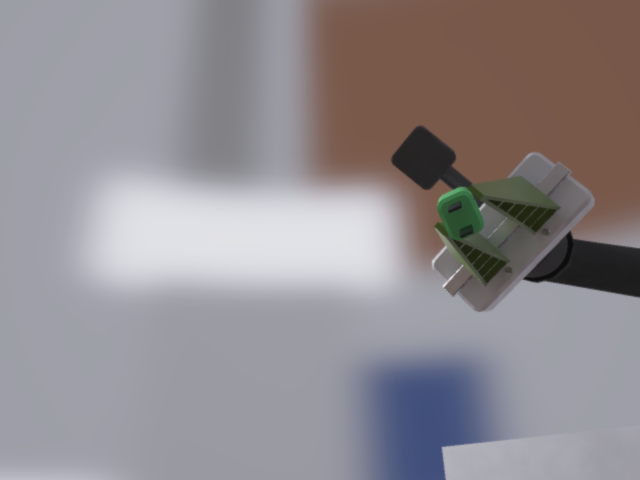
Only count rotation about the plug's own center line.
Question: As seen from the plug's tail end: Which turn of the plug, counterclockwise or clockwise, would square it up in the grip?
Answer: clockwise

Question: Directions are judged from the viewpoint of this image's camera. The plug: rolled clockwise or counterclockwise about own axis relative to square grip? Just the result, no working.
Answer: clockwise

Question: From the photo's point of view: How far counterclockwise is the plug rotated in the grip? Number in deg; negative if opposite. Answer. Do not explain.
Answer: -25
